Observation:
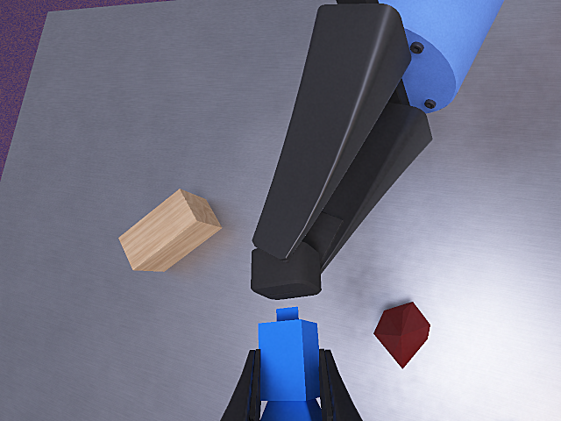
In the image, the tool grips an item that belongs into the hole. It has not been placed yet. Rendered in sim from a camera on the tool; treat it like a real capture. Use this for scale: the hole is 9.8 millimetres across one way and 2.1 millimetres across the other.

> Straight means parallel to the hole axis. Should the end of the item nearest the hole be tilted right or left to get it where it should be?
right
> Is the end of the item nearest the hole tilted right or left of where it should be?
left
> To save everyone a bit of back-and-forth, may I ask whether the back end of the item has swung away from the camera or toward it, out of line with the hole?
Away
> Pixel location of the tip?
(287, 307)
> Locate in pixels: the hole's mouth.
(282, 293)
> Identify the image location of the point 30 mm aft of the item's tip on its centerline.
(291, 392)
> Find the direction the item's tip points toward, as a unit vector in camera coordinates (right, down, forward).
[-0.04, -0.92, 0.38]
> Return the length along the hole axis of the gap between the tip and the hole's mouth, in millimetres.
5.3 mm
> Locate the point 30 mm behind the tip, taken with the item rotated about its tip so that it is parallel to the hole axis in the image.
(289, 393)
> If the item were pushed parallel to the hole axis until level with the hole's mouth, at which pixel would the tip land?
(287, 294)
